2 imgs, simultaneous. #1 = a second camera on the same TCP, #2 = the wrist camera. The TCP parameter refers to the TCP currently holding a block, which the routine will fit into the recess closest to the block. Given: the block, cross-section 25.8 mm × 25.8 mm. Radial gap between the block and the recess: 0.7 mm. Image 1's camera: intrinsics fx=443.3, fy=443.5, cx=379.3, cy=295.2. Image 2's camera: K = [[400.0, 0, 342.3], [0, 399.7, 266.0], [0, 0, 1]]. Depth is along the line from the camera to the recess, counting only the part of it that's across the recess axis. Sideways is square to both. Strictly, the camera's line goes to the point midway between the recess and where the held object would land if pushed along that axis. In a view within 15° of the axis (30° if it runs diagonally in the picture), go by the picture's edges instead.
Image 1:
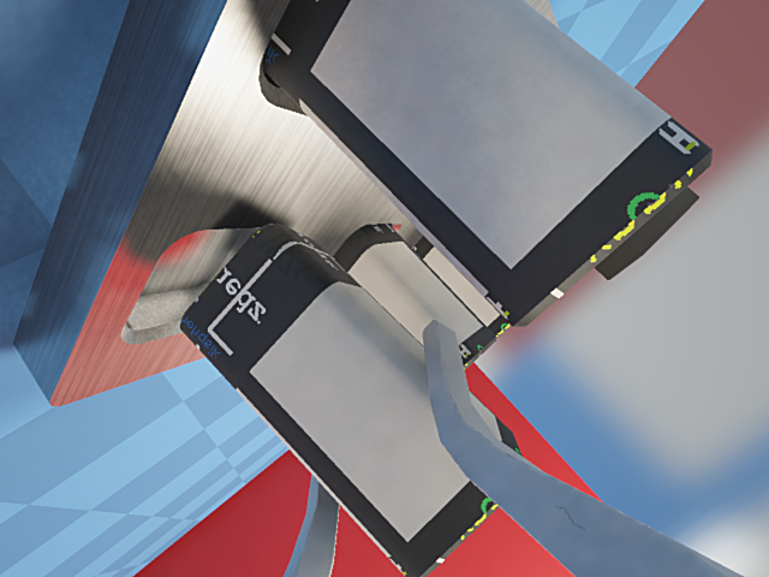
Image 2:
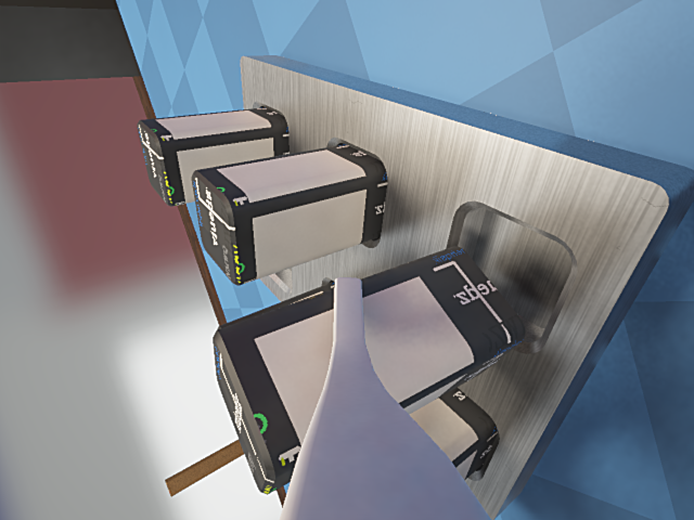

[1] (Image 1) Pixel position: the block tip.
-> (252, 278)
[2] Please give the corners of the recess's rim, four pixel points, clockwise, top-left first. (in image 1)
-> (178, 239), (288, 233), (233, 315), (124, 342)
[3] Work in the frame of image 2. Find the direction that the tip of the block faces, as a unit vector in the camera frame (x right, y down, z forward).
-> [0.85, -0.28, 0.44]
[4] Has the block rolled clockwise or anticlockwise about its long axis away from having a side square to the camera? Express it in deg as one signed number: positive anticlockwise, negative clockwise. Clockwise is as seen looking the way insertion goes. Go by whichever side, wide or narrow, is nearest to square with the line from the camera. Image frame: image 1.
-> 16.1
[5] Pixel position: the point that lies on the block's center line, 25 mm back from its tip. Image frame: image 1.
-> (341, 370)
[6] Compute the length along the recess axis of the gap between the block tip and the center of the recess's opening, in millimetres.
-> 6.4
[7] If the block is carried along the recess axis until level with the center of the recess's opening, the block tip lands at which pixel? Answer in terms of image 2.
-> (483, 302)
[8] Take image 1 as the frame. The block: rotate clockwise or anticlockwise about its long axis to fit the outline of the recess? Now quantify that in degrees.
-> 21.1 deg anticlockwise
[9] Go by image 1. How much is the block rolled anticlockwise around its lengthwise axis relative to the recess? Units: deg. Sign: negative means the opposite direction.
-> -21.1
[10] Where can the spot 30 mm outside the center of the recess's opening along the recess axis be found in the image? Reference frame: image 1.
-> (300, 399)
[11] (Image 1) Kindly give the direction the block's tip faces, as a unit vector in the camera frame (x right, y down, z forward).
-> [-0.71, -0.68, 0.17]
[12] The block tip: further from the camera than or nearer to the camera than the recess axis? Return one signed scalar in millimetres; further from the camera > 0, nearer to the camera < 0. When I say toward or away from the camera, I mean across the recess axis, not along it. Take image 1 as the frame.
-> -4.6
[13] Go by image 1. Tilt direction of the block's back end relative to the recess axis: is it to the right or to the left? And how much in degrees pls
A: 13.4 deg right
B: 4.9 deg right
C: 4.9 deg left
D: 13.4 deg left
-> B
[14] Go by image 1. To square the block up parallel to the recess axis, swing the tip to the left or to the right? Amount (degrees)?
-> 4.9 deg right
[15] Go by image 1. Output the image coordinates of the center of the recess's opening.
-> (211, 284)
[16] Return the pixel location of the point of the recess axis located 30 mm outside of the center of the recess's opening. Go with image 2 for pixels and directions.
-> (404, 325)
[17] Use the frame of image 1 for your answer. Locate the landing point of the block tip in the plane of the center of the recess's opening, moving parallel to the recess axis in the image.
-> (233, 255)
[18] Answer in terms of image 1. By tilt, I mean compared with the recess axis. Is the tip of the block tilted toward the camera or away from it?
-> toward
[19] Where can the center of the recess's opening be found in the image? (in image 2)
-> (496, 277)
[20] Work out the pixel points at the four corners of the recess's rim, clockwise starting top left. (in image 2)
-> (463, 203), (574, 255), (530, 354), (441, 293)
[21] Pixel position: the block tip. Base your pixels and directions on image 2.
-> (467, 311)
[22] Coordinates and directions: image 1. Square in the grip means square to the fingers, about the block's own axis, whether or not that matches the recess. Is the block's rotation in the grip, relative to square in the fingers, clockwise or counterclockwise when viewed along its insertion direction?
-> Clockwise
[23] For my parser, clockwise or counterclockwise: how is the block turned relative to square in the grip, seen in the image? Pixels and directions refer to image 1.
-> clockwise
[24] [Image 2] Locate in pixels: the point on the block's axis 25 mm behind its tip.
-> (382, 350)
